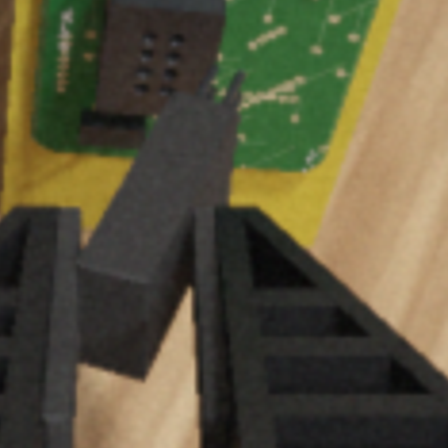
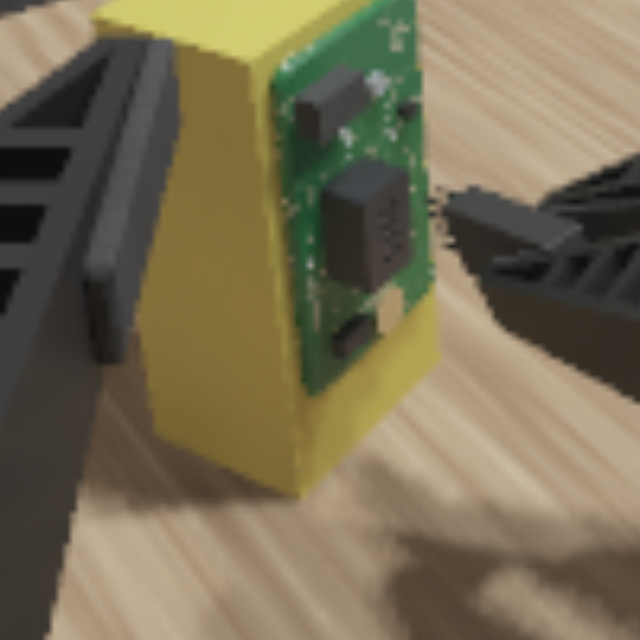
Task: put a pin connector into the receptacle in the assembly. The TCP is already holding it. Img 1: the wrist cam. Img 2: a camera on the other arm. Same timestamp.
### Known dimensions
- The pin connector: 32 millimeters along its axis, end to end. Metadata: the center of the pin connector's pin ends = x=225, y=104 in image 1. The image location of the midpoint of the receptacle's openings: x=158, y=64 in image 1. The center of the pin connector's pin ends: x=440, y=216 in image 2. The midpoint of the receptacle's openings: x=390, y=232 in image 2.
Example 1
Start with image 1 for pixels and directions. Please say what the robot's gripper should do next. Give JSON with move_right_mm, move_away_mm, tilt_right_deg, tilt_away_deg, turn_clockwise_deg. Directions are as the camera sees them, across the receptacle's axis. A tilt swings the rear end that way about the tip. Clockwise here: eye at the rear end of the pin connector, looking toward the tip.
{"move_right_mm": -6.3, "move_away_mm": -0.3, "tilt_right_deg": 17, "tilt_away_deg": 16, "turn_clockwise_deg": 7}
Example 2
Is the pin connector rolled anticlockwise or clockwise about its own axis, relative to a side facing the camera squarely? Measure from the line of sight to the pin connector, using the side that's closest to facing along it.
anticlockwise
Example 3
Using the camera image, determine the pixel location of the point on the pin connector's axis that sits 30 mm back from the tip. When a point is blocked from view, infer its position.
x=116, y=312
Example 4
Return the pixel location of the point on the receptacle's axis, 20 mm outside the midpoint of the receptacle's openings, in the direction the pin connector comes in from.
x=155, y=238
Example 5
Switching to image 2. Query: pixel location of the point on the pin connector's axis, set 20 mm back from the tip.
x=522, y=250
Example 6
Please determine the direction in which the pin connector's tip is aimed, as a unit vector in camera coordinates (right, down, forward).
[-0.57, -0.10, 0.82]
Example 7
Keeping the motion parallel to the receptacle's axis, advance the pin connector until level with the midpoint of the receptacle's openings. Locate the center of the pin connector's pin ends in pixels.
x=414, y=207
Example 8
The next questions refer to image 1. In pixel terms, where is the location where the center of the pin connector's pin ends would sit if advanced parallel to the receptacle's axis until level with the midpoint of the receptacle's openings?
x=224, y=66
